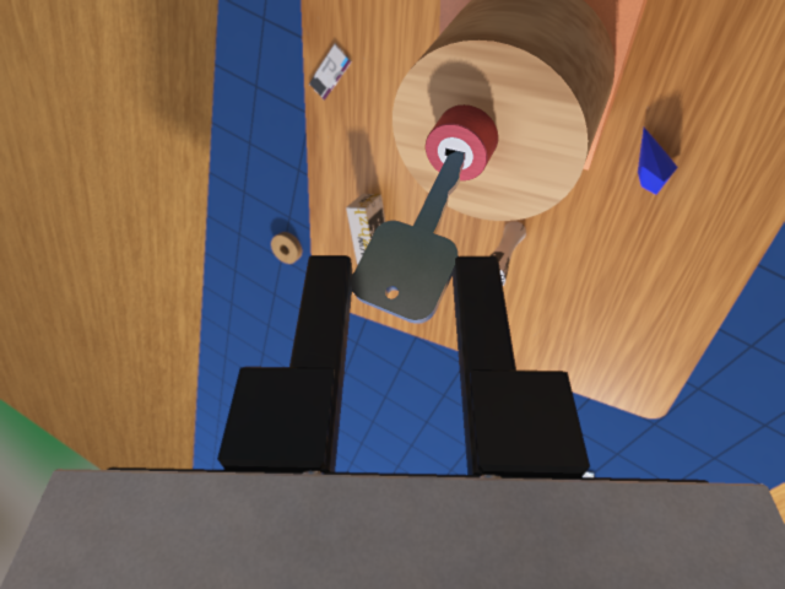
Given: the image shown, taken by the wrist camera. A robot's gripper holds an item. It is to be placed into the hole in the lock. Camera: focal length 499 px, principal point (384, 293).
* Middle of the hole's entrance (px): (455, 154)
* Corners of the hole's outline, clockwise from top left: (445, 147), (465, 152), (465, 160), (444, 155)
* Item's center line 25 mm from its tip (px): (429, 219)
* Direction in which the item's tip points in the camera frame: [0.43, -0.88, 0.22]
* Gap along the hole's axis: 11.1 mm
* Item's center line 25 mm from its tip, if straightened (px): (431, 201)
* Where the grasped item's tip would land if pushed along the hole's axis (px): (472, 135)
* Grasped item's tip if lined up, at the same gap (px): (443, 172)

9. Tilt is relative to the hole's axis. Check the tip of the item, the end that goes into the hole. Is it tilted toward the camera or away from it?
Toward the camera

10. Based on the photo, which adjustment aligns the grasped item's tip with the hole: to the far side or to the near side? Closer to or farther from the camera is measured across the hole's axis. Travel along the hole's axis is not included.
Far side

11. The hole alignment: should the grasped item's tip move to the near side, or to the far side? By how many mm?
Far side, 10.3 mm

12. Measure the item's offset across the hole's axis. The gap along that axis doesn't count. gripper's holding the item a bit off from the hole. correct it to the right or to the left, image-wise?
to the left

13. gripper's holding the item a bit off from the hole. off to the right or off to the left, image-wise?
to the right
